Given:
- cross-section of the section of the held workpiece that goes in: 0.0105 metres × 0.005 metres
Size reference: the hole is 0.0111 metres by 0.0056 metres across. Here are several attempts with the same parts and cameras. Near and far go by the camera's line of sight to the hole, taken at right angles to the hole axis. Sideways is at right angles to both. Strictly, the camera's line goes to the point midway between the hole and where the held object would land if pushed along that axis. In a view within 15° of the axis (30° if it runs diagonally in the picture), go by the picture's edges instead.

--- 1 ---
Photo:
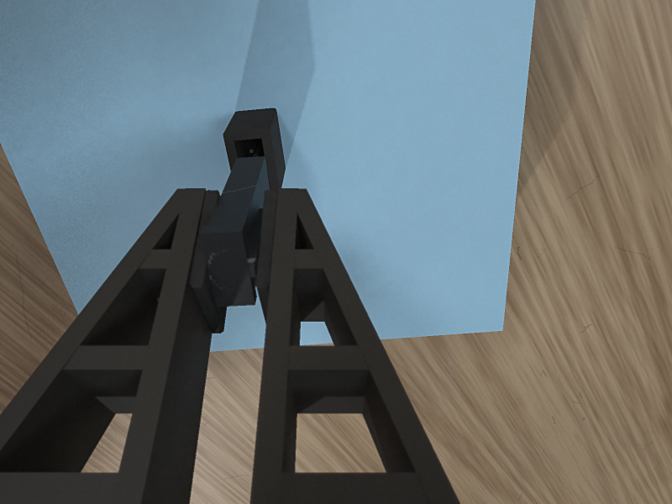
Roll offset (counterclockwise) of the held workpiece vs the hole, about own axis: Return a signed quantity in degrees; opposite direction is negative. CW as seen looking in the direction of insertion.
-2
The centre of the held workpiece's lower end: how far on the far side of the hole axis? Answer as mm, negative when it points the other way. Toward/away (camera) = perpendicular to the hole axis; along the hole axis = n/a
-3.4
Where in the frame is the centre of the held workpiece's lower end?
(255, 183)
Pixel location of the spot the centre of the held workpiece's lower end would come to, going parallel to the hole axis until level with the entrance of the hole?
(264, 153)
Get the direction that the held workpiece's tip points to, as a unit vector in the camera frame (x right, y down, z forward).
[0.00, -0.53, 0.85]

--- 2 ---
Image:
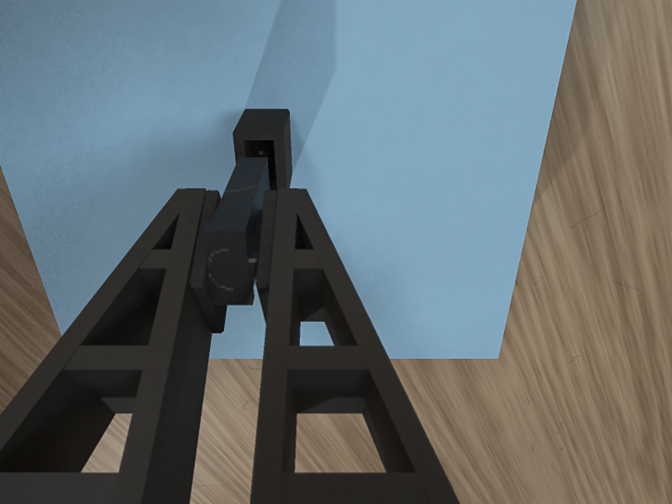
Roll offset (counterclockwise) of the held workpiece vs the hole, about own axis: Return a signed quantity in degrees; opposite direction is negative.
0
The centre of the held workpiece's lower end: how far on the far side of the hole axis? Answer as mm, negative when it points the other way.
0.0
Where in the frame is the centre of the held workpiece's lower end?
(255, 184)
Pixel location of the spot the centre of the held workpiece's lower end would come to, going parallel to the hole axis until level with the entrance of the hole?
(261, 168)
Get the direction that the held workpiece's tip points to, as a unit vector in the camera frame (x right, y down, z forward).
[0.00, -0.52, 0.85]

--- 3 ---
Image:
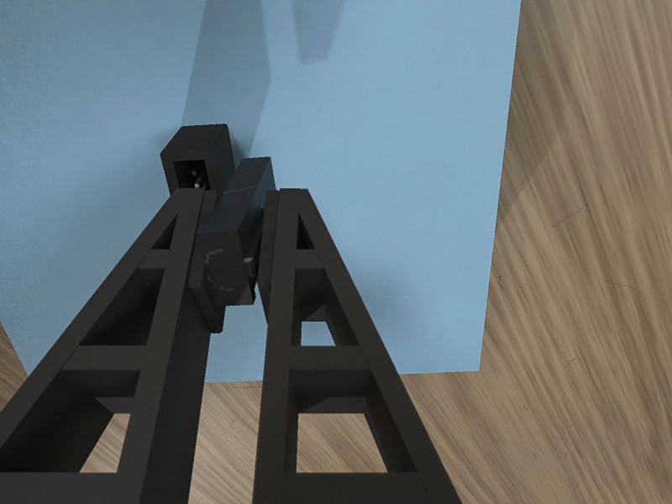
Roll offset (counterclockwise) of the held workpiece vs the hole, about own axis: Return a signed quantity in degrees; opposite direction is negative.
+2
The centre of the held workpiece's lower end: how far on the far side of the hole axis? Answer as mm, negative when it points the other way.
-6.5
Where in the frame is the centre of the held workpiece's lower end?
(261, 184)
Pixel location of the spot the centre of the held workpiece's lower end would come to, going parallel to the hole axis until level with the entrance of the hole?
(262, 183)
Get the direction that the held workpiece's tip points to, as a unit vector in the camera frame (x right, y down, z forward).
[0.05, -0.53, 0.85]

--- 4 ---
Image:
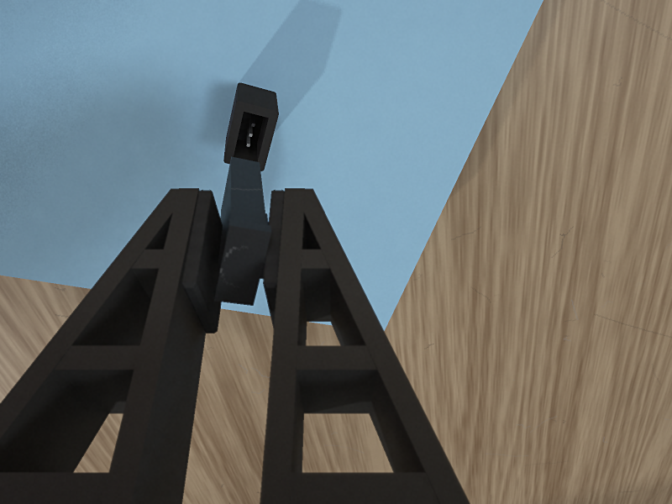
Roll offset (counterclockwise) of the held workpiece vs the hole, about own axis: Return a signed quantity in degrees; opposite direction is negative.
+1
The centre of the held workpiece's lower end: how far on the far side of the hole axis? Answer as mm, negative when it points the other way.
-1.8
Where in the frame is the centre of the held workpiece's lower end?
(239, 186)
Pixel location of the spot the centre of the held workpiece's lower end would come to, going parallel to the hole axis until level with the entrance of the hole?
(242, 129)
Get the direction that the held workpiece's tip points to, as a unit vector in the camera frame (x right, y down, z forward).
[-0.17, -0.50, 0.85]

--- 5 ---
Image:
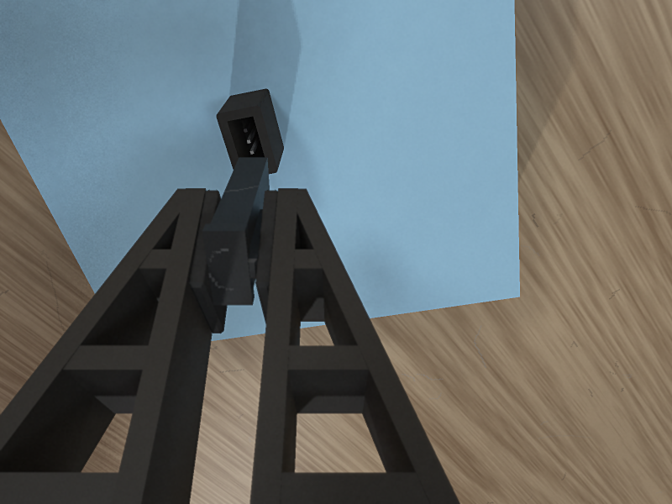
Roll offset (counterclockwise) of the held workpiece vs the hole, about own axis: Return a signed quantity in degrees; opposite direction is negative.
-11
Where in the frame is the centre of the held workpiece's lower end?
(255, 184)
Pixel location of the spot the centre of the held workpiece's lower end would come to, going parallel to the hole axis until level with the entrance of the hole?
(269, 145)
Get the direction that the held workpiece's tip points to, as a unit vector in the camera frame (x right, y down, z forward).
[0.00, -0.52, 0.85]

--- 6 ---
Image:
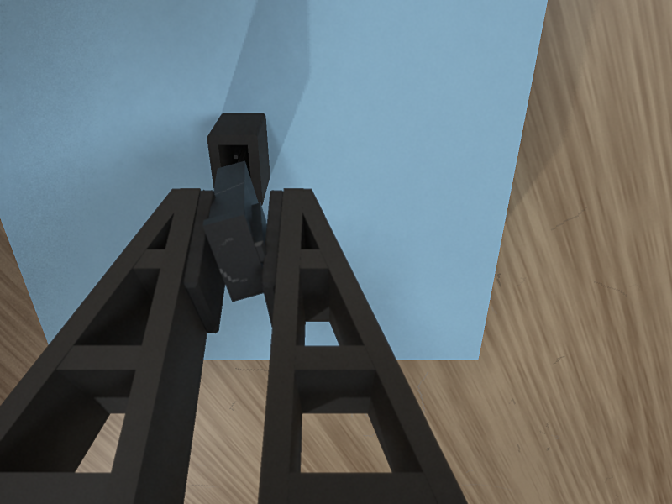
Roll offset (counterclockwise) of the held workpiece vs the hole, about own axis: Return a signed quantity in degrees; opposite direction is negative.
+13
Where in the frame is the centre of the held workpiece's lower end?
(240, 191)
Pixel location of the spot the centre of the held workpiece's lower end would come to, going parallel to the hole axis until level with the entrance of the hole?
(247, 172)
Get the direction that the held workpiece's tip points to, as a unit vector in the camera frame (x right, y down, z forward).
[-0.15, -0.43, 0.89]

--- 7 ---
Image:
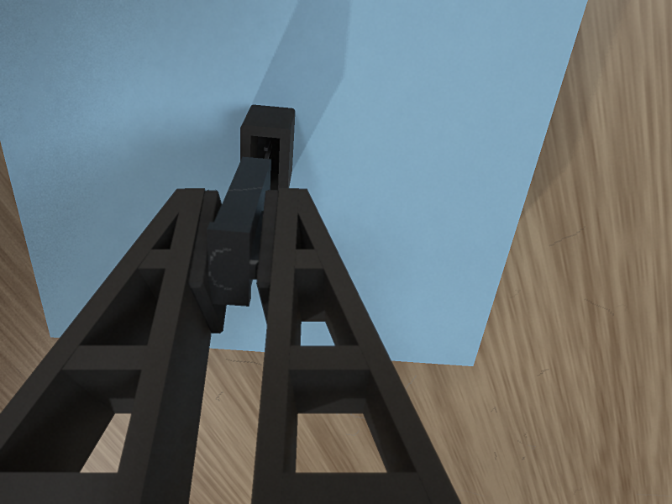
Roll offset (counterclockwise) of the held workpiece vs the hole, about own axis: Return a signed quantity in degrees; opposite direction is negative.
0
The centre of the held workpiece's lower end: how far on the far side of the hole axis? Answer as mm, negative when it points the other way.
-0.1
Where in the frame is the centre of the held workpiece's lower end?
(256, 184)
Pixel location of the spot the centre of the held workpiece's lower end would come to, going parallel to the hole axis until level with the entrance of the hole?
(263, 163)
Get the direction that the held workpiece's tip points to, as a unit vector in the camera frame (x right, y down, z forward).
[0.00, -0.52, 0.85]

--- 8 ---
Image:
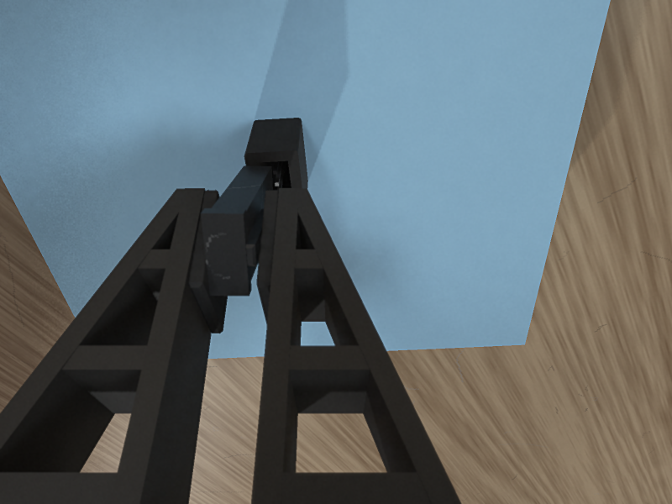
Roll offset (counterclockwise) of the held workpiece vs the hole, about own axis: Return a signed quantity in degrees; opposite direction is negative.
-3
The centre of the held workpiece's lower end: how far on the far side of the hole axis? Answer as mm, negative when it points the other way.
+0.9
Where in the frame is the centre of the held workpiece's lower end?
(259, 193)
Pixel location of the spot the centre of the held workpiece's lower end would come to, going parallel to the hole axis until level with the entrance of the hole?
(260, 189)
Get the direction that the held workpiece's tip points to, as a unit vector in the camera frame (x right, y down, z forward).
[0.03, -0.40, 0.92]
